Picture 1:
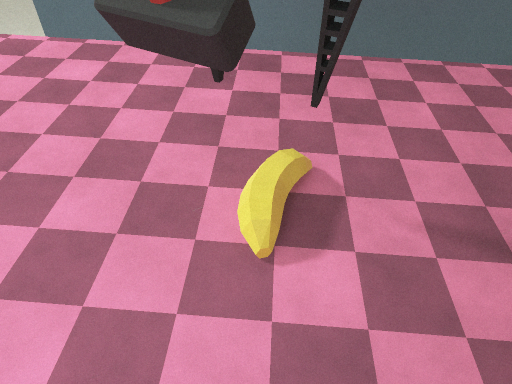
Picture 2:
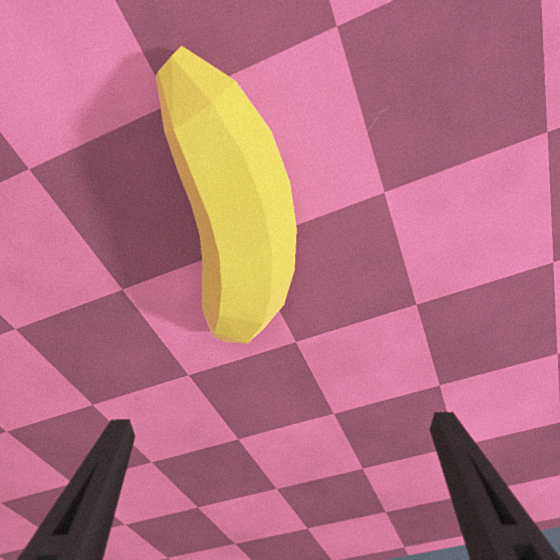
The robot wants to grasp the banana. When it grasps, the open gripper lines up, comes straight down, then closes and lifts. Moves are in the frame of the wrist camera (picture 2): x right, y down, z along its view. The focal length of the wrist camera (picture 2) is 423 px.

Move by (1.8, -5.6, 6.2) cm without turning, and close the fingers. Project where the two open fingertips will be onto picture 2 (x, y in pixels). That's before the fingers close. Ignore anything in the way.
(239, 220) and (420, 216)

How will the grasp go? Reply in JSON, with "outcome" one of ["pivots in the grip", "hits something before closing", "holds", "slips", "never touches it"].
{"outcome": "hits something before closing"}

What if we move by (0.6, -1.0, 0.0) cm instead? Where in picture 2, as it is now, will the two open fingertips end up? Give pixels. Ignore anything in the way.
(159, 383) and (459, 377)

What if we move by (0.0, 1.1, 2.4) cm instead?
(161, 435) and (401, 430)
